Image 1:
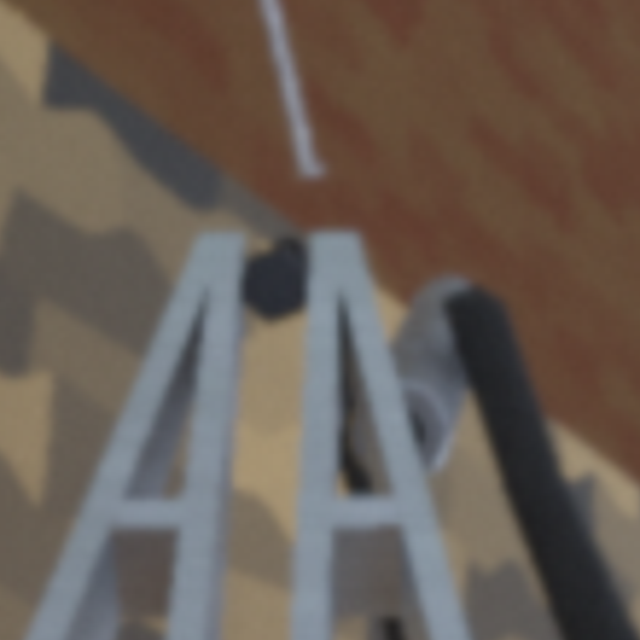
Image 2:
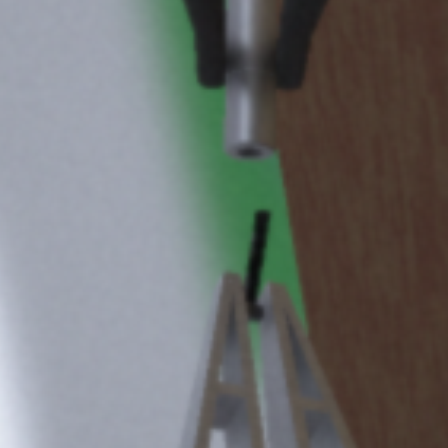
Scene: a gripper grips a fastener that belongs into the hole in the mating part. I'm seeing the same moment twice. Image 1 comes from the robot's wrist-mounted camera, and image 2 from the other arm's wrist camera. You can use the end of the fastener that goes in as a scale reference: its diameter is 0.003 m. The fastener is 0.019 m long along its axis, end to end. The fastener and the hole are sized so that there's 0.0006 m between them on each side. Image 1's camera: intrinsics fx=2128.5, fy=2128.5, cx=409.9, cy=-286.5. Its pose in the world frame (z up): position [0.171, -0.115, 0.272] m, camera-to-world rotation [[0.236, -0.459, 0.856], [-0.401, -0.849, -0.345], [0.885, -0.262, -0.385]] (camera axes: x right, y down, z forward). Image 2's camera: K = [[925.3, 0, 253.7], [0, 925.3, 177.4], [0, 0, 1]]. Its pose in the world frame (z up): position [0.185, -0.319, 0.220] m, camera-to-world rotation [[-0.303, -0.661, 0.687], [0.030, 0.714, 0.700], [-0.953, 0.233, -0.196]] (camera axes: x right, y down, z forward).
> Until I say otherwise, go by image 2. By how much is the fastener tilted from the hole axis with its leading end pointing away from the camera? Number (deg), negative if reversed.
-2
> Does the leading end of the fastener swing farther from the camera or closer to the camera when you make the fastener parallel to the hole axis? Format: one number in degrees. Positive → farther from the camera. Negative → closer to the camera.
2
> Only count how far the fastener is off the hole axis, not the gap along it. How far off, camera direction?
16 mm too far from the camera.
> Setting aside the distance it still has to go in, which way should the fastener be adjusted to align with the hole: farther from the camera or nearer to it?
Nearer
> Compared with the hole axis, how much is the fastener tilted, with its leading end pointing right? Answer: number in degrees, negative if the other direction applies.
8
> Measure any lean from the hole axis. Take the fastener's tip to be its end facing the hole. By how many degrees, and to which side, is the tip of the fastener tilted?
8° to the right
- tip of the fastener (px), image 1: [289, 255]
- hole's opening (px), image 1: [398, 433]
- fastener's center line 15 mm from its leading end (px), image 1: [278, 279]
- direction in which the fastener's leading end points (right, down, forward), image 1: [-0.01, 0.14, 0.99]
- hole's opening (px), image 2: [249, 153]
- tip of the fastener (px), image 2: [263, 211]
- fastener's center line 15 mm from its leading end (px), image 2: [250, 297]
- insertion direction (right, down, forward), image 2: [0.01, -0.94, 0.33]
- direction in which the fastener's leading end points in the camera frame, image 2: [0.15, -0.94, 0.30]
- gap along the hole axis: 4 mm
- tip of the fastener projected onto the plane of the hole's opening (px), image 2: [263, 186]
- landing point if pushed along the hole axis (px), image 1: [298, 245]
